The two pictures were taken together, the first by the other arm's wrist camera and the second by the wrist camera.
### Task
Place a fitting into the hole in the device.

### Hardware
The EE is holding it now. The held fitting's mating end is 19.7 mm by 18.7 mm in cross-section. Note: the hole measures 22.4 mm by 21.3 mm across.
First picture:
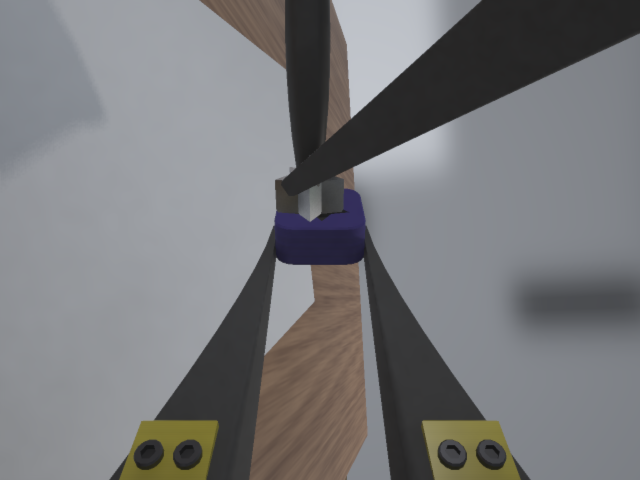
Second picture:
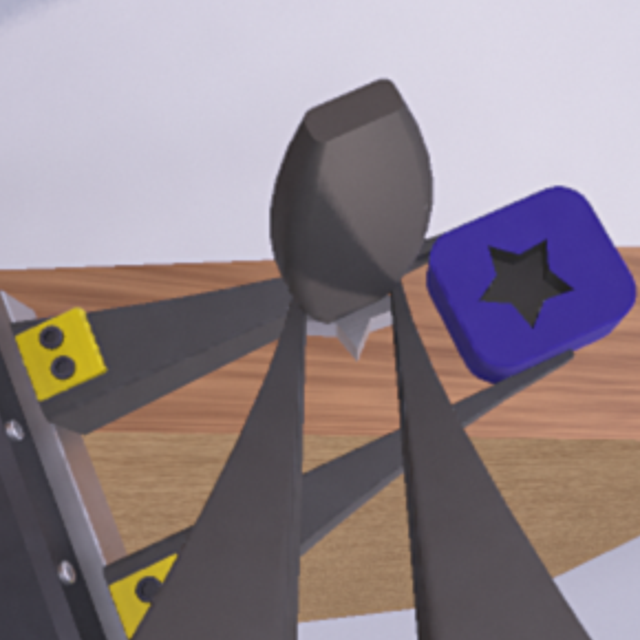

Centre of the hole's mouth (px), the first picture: (321, 208)
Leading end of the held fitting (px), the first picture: (309, 208)
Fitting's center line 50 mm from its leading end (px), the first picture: (307, 22)
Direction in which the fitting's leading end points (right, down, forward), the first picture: [0.00, 0.89, 0.46]
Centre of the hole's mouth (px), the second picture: (524, 280)
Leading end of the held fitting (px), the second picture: (349, 314)
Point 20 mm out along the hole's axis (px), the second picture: (540, 247)
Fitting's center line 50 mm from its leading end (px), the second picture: (351, 213)
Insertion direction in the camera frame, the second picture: [0.00, 0.29, 0.96]
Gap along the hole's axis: 19 mm
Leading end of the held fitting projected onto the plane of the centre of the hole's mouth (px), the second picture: (350, 340)
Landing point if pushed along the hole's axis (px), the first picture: (310, 261)
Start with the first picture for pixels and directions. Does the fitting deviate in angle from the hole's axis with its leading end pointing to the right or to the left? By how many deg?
0°
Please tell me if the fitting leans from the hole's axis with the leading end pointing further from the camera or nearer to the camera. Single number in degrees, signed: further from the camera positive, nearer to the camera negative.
-1
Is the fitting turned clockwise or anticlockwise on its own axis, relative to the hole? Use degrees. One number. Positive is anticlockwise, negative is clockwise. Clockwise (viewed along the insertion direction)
1
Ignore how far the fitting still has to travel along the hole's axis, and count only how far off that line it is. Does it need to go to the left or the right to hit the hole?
right
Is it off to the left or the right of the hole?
left
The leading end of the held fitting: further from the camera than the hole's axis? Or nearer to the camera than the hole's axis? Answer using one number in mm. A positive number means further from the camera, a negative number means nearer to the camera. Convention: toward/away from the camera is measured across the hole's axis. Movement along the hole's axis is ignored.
-42
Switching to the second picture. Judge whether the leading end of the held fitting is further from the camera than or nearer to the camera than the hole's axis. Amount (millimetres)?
Nearer, 24 mm
